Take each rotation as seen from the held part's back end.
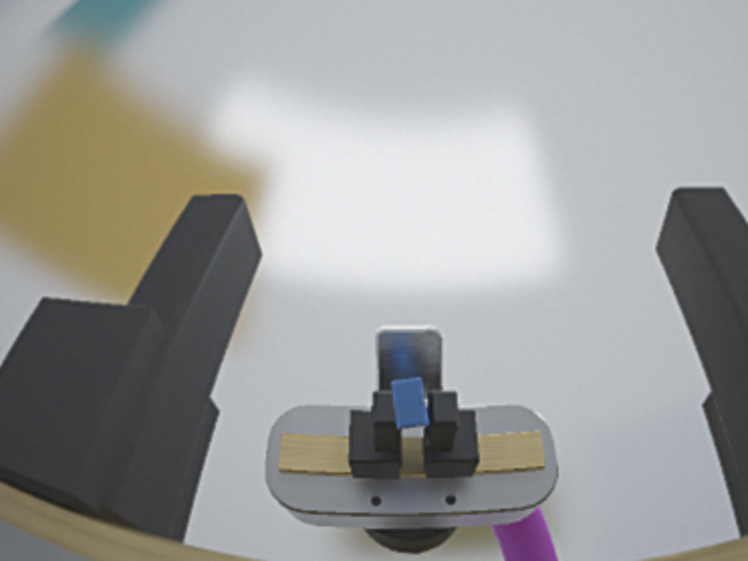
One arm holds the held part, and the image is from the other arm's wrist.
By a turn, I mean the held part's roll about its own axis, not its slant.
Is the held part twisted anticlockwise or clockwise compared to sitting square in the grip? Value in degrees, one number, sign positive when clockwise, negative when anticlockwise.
8

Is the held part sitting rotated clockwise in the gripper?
Yes
